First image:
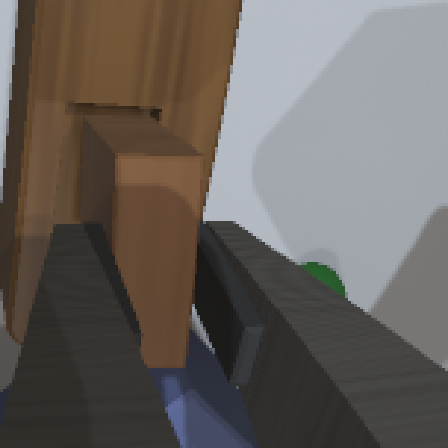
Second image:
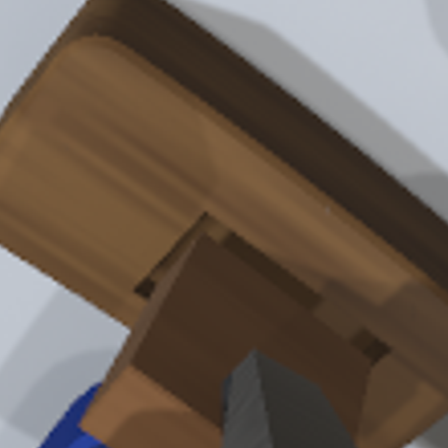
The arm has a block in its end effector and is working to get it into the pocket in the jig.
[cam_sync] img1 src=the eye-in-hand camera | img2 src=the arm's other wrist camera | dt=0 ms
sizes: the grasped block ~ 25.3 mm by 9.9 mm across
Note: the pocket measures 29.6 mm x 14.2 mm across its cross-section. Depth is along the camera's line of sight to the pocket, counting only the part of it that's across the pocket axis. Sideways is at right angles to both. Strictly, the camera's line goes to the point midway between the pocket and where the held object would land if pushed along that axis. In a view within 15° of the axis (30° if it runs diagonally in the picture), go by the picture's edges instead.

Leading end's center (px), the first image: [113, 200]
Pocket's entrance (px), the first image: [101, 199]
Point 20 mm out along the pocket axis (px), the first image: [131, 265]
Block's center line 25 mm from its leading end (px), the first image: [146, 256]
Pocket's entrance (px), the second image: [264, 319]
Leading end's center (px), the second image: [264, 321]
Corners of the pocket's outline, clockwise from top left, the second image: [205, 211], [392, 349], [316, 415], [132, 291]
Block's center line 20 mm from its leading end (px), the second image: [228, 418]
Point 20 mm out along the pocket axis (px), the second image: [262, 424]
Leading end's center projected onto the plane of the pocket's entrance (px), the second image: [265, 309]
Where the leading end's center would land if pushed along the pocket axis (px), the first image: [109, 193]

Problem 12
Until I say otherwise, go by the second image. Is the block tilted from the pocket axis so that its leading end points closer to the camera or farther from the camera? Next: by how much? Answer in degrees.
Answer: Farther, 3°

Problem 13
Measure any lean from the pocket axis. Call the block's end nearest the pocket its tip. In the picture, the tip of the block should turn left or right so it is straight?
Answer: left

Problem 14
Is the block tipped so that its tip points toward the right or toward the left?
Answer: Its tip points toward the right.

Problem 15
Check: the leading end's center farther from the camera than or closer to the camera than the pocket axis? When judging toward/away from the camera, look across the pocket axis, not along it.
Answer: Closer

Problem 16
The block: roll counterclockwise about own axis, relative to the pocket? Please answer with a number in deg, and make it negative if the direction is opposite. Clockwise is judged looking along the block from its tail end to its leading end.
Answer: 4

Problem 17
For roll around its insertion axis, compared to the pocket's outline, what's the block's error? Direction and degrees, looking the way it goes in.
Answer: Counterclockwise 4°
